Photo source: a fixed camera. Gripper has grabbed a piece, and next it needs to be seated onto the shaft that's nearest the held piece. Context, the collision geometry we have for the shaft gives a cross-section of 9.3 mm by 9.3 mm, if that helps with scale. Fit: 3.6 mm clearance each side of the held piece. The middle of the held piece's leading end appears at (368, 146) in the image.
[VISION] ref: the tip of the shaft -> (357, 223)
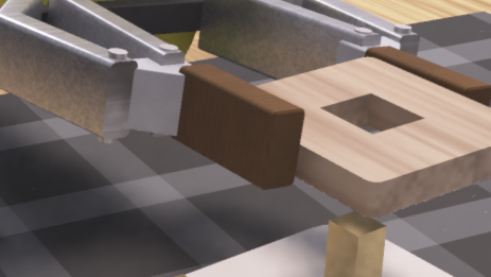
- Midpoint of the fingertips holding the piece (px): (384, 135)
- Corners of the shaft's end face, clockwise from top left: (328, 220), (356, 209), (386, 226), (358, 236)
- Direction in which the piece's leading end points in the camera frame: [0.01, 0.95, 0.32]
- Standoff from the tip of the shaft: 19.7 mm
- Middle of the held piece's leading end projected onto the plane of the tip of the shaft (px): (361, 221)
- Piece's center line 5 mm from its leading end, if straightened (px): (370, 126)
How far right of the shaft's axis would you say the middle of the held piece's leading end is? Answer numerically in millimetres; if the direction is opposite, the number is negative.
0.8
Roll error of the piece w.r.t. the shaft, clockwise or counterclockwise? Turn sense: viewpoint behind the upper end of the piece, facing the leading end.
Clockwise
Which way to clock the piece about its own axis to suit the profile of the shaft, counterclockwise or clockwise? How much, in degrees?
Counterclockwise, 2 degrees
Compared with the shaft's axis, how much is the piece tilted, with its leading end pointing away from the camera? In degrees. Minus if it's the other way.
0
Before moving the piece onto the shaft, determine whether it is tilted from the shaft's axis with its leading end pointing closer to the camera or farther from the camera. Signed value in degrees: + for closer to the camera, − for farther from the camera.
0
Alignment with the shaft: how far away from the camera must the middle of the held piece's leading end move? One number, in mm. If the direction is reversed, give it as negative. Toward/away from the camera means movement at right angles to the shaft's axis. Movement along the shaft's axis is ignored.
-1.1
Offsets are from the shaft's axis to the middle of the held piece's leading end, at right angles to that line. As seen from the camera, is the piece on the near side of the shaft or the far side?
far
